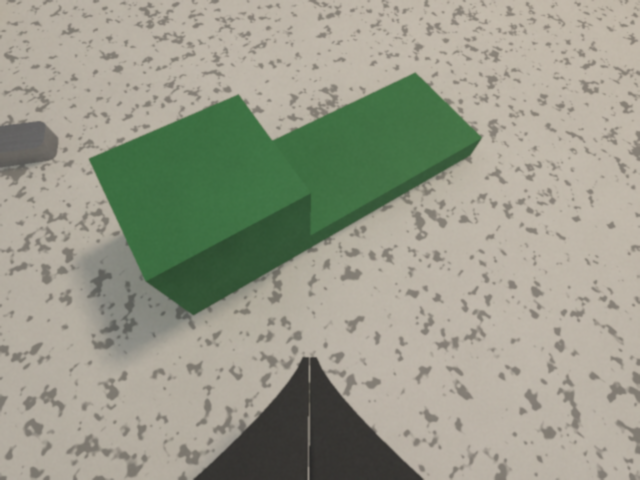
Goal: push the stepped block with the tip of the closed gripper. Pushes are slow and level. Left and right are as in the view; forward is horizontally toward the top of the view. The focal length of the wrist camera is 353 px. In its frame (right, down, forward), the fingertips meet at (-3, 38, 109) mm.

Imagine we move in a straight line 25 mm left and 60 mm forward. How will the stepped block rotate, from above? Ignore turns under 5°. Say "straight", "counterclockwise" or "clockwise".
clockwise

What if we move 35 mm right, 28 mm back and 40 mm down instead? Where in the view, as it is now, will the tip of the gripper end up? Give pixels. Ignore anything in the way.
(400, 450)

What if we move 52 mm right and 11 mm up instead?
(492, 360)
